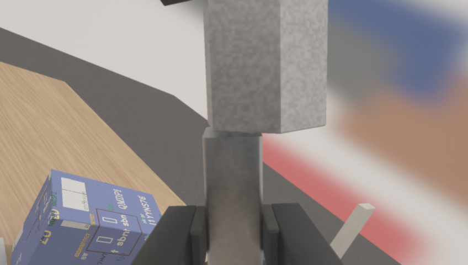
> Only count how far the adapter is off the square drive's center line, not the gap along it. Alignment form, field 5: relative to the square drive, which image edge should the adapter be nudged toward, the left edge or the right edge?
Left edge
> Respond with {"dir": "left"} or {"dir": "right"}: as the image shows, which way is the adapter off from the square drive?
{"dir": "right"}
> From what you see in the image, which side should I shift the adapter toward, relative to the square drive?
The left
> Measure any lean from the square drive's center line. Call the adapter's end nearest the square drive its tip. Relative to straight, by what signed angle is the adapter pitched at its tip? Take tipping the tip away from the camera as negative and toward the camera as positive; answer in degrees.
+2.2°
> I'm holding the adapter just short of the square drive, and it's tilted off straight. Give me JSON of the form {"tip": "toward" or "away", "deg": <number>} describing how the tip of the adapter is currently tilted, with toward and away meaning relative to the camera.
{"tip": "toward", "deg": 2.2}
